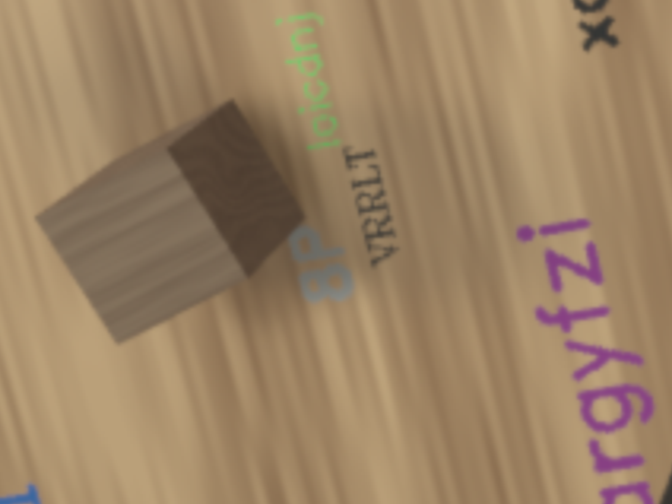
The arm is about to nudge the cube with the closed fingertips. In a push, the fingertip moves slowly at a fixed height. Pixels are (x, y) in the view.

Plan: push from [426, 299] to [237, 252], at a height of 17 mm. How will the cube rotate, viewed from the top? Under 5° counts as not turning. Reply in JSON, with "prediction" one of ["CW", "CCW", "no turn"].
{"prediction": "no turn"}
